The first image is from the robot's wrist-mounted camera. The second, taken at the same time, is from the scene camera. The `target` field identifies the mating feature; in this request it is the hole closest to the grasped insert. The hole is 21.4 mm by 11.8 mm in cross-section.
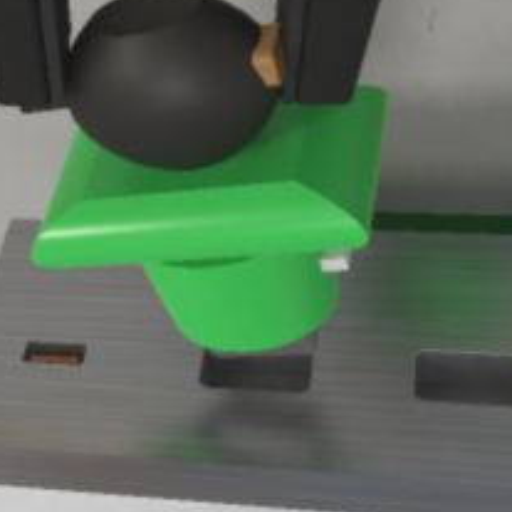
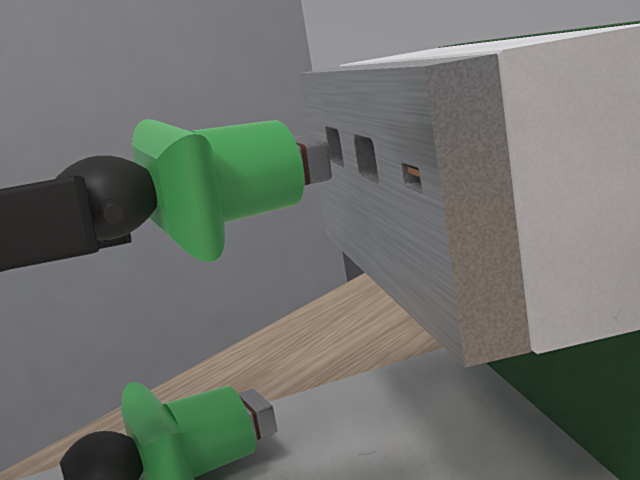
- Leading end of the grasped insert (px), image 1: [266, 334]
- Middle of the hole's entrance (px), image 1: [256, 364]
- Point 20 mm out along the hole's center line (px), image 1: [251, 294]
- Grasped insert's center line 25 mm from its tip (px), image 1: [230, 238]
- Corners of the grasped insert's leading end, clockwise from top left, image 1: [222, 316], [321, 311], [314, 354], [213, 357]
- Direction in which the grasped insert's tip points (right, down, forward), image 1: [0.30, 0.54, 0.79]
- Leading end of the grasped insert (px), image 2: [316, 156]
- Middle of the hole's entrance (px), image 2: [365, 159]
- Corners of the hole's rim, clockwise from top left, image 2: [353, 134], [372, 139], [379, 186], [359, 176]
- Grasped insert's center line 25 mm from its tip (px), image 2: [225, 174]
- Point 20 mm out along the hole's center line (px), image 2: [291, 173]
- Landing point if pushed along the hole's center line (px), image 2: [361, 148]
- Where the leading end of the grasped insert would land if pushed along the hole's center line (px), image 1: [269, 376]

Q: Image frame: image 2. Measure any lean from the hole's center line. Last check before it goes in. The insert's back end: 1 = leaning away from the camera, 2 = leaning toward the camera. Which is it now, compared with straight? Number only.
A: 2

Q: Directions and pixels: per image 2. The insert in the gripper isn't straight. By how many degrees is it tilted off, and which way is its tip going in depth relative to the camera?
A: 11°, tip away from the camera

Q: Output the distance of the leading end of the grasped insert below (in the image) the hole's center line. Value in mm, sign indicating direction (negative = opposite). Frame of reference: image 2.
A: -3

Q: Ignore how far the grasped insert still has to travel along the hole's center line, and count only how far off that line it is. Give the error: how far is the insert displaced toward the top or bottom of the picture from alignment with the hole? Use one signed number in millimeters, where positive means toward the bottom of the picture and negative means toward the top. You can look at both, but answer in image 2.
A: -3 mm

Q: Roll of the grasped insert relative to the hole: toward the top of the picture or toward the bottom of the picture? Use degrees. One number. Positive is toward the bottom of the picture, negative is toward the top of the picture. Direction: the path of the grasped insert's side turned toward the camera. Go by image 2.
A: 3

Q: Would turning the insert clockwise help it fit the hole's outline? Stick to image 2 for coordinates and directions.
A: No.

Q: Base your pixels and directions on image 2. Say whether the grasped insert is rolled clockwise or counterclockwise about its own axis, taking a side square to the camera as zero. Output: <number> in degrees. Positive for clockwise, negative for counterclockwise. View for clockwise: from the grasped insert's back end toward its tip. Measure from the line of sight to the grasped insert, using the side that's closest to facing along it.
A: 10

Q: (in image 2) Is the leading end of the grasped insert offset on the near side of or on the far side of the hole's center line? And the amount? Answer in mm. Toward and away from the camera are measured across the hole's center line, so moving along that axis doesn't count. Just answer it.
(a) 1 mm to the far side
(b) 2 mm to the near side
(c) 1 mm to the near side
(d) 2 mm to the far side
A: d

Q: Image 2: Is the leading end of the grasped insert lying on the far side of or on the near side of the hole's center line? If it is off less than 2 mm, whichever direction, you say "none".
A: Far side

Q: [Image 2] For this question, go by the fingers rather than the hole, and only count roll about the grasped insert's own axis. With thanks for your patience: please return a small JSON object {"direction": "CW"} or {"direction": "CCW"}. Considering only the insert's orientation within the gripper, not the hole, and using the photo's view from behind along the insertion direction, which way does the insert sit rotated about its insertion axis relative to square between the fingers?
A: {"direction": "CW"}

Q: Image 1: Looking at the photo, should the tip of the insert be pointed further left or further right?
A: It should be pointed further left.

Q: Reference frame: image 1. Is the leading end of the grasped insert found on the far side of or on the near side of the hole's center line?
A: Near side

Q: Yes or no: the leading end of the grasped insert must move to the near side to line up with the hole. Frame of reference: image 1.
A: No
